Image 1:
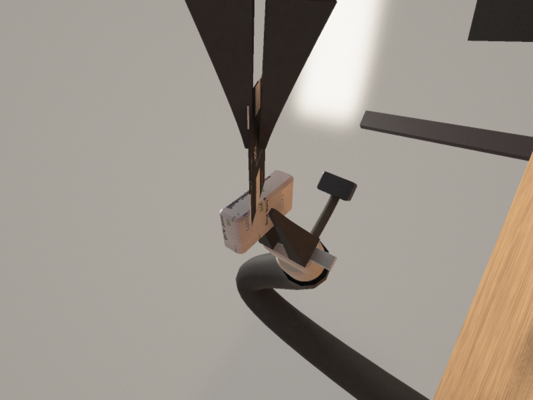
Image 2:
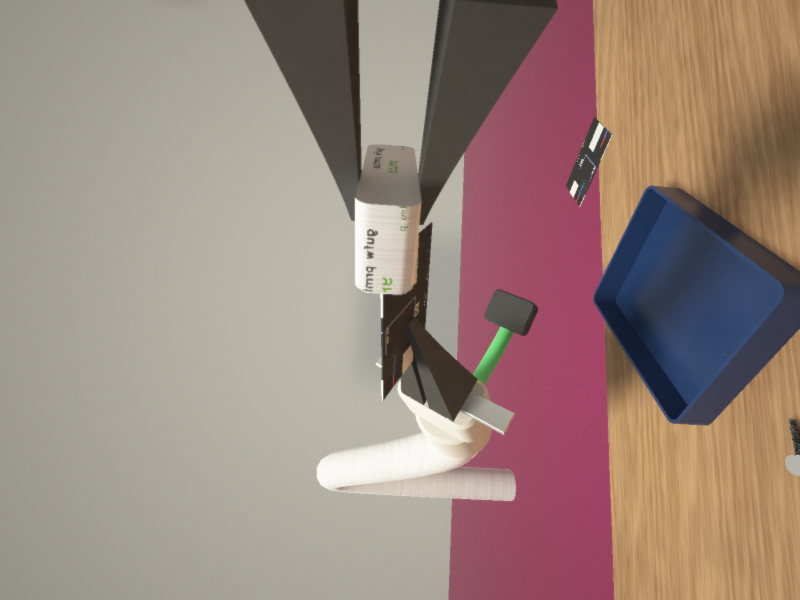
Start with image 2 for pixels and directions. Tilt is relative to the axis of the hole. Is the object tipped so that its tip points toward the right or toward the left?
Its tip points toward the left.

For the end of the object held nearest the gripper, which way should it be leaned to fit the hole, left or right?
left

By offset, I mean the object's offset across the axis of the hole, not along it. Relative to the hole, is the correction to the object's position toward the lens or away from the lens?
Toward the lens

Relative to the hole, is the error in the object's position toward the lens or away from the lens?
Away from the lens

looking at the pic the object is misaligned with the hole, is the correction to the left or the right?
to the left

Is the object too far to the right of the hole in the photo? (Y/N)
Y
